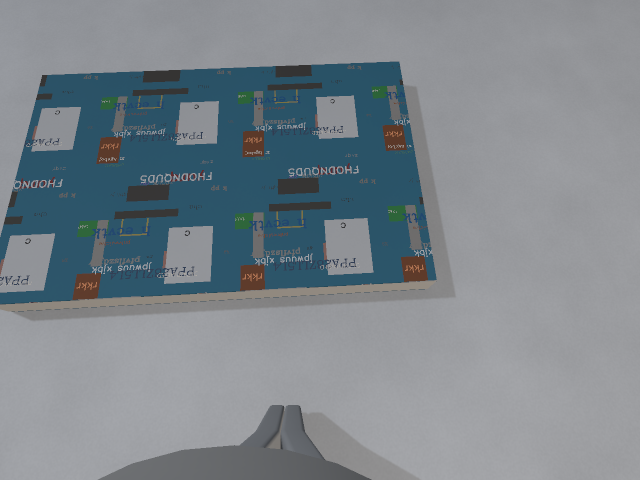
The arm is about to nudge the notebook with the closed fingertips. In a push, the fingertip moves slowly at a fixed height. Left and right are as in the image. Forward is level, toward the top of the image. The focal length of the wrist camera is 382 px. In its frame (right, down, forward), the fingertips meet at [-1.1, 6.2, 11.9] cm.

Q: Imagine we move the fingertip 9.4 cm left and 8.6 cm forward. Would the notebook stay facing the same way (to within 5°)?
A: No
